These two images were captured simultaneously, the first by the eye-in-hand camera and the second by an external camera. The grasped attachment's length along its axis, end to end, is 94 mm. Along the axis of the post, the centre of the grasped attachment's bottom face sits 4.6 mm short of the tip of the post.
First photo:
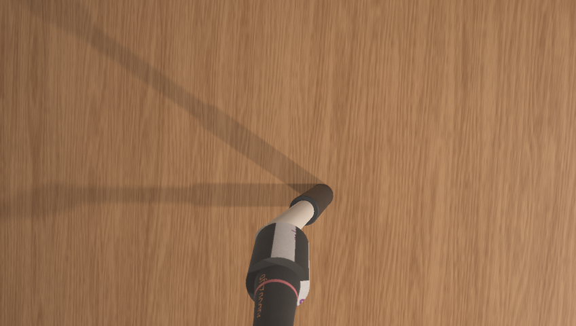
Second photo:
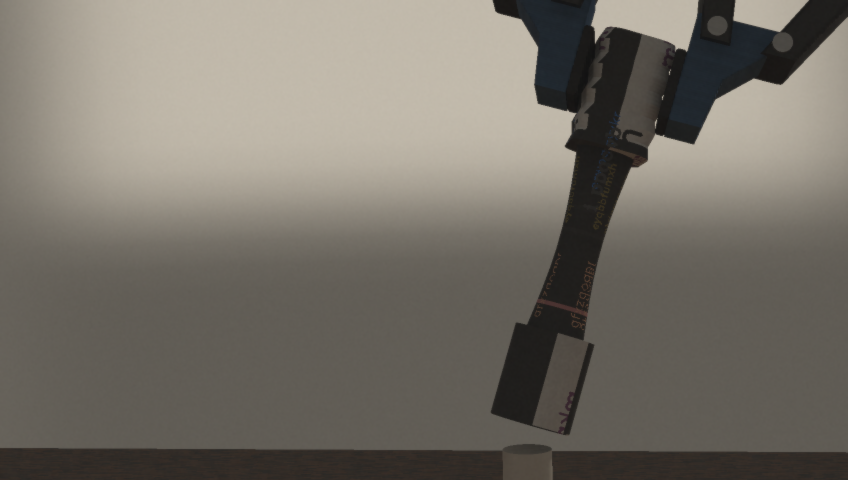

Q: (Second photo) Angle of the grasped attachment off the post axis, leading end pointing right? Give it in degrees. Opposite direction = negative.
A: -17
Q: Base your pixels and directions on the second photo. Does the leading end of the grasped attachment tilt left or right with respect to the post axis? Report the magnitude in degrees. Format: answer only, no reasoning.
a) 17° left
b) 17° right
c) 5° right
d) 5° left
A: a
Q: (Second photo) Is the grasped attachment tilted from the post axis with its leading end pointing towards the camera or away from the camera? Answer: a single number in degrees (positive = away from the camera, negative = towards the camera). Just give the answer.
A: -10
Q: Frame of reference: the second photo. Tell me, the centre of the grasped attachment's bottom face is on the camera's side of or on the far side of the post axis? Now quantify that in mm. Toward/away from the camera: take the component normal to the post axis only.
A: Far side, 5.9 mm
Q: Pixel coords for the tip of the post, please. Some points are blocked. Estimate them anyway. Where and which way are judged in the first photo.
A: (269, 240)
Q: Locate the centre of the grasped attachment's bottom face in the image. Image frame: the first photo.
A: (281, 246)
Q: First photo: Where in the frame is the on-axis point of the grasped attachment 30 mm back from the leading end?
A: (275, 302)
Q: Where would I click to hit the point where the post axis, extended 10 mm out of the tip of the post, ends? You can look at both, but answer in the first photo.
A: (261, 247)
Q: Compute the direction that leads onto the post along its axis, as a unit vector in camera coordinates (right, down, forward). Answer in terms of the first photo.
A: [0.22, -0.04, 0.97]
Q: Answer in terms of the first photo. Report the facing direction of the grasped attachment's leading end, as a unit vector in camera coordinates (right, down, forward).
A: [0.04, -0.32, 0.95]
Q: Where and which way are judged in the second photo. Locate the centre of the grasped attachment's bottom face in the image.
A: (529, 424)
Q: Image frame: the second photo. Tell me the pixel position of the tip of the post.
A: (527, 449)
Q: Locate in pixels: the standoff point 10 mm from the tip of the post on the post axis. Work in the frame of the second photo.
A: (526, 406)
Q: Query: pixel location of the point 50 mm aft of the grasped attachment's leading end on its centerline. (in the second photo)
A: (587, 219)
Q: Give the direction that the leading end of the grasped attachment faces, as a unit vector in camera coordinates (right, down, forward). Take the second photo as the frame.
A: [-0.28, 0.96, -0.07]
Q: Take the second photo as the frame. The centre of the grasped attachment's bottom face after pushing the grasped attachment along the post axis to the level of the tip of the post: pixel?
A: (529, 443)
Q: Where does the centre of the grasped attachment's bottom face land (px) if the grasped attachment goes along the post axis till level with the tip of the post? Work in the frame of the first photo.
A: (284, 242)
